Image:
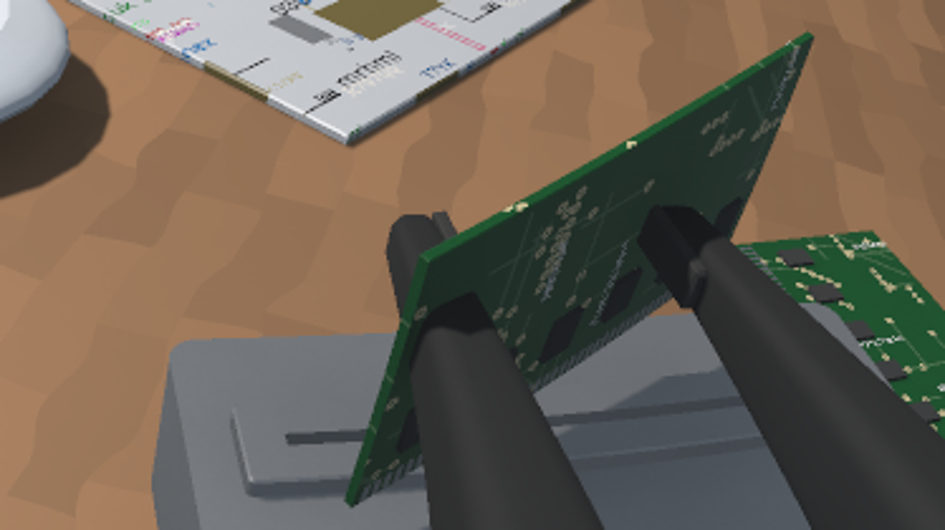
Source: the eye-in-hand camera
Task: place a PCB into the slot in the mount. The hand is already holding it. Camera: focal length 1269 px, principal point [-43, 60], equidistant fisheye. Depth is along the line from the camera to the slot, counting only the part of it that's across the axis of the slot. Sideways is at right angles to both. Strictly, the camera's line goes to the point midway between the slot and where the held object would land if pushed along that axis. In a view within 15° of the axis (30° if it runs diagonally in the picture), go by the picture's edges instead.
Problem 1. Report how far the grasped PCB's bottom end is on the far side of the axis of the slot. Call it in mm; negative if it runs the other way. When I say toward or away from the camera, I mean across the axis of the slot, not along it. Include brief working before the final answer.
Leading end at [559, 372], slot at [551, 421]
Gap along the axis ≈ 8.8 mm
Pushed straight in, it lands at [543, 414]
Its miss has a component of 3.7 px to the far side
Scale that way ≈ 4.17 px/mm
Offset = 3.7 / 4.17 = 0.9 mm
Answer: 0.9
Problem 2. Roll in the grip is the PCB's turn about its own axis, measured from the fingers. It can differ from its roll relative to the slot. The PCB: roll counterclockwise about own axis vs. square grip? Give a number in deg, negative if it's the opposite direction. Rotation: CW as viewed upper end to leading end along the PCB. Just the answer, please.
27
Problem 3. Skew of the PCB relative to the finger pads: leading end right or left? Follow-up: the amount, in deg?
Right, 2°
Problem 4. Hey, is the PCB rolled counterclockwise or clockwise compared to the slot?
Counterclockwise
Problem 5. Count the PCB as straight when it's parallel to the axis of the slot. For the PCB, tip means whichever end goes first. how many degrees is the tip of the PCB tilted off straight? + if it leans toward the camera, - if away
-8°
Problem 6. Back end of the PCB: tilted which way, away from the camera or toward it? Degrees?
Toward the camera, 8°
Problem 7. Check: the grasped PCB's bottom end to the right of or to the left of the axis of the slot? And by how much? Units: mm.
Left, 1.7 mm
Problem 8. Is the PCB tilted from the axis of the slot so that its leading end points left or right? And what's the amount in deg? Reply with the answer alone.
Left, 2°
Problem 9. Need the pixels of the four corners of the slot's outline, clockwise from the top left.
[292, 433], [762, 392], [769, 402], [296, 444]
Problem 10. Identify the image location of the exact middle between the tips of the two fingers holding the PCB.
[544, 225]
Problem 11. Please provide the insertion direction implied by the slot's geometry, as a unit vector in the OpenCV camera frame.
[0.00, 0.88, 0.48]
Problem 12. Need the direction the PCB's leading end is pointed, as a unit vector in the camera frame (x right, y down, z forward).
[0.04, 0.81, 0.59]
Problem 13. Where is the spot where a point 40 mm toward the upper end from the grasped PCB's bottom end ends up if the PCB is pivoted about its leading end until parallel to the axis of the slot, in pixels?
[634, 148]
